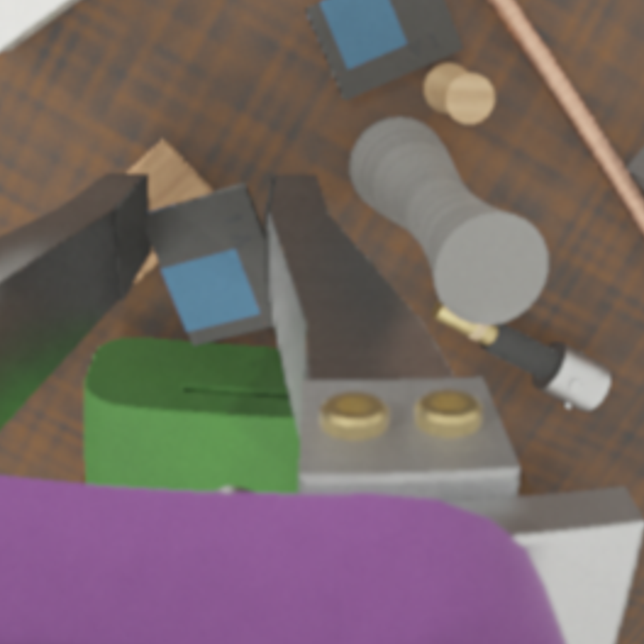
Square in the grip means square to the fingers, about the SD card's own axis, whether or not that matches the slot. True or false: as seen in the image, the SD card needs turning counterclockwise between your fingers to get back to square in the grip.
True
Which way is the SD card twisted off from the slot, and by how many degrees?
Clockwise, 11°
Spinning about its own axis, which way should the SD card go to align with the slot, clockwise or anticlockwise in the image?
It should go anticlockwise.
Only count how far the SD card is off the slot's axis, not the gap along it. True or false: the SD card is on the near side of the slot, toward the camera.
False
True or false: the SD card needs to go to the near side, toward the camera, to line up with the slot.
True
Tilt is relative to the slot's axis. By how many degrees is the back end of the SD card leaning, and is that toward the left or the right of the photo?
24°, toward the left.
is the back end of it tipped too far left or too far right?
left
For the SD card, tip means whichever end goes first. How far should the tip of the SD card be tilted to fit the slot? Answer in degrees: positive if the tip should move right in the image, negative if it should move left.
-24°
